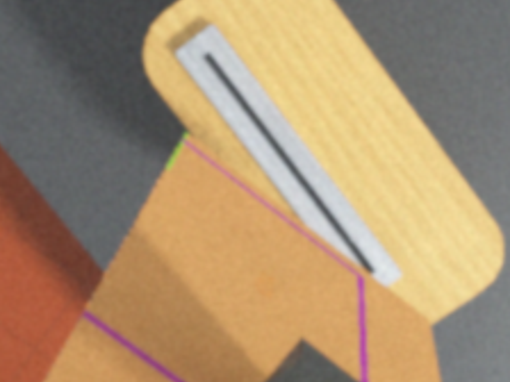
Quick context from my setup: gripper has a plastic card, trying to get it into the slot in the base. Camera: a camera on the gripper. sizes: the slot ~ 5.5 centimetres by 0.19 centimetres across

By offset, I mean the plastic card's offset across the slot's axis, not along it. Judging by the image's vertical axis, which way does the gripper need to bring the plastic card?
Up
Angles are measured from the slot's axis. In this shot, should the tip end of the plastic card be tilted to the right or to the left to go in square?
It should be tilted to the left.
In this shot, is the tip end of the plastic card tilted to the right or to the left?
It's tilted to the right.
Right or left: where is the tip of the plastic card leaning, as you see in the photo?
right
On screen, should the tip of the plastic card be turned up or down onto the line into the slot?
down
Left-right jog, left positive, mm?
3 mm
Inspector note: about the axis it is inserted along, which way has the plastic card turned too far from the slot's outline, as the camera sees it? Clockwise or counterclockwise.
counterclockwise
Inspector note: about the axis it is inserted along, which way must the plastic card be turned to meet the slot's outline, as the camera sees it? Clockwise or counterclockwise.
clockwise
